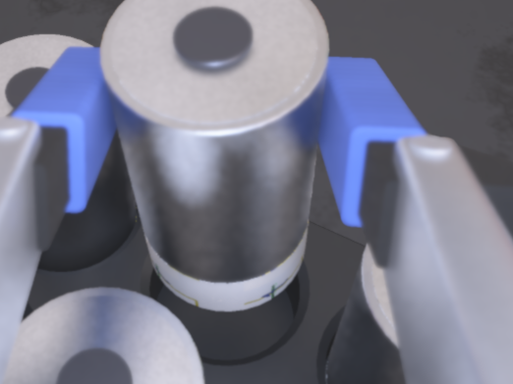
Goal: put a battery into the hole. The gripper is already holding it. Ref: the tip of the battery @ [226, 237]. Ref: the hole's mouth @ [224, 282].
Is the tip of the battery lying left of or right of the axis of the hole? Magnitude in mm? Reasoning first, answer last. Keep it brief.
Bottom at [226, 237], hole at [224, 282]
Gap along the axis ≈ 16.2 mm
Pushed straight in, it lands at [225, 272]
Its miss has a component of 0.4 px right
Scale that way ≈ 4.41 px/mm
Offset = 0.4 / 4.41 = 0.1 mm
Answer: 0.1 mm right
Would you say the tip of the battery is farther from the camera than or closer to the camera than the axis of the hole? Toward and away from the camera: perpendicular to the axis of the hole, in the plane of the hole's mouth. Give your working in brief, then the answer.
Bottom at [226, 237], hole at [224, 282]
Gap along the axis ≈ 16.2 mm
Pushed straight in, it lands at [225, 272]
Its miss has a component of 10.0 px farther from the camera
Scale that way ≈ 4.01 px/mm
Offset = 10.0 / 4.01 = 2.5 mm
Answer: farther
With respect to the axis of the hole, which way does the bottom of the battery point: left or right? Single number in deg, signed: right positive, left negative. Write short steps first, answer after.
Bottom at [226, 237]
50 mm back along its center line: [216, 88]
If it were straight, that would be at [231, 79]
The difference has a component of 14.8 px left
At about 6.39 px/mm, that's 14.8 / 6.39 = 2.3 mm
Its top leans asin(2.3 / 50) = 3° that way, so its bottom points right
Answer: +3
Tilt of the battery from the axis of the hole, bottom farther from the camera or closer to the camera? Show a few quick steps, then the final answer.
If it were straight, the battery would be seen about 29° from end-on
It's seen about 28° from end-on
Its top leans 29 - 28 = 1° closer to the camera, so its bottom points farther from the camera
Answer: farther
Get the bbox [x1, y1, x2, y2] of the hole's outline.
[149, 217, 300, 356]
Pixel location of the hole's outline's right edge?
[300, 285]
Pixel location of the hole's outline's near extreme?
[222, 356]
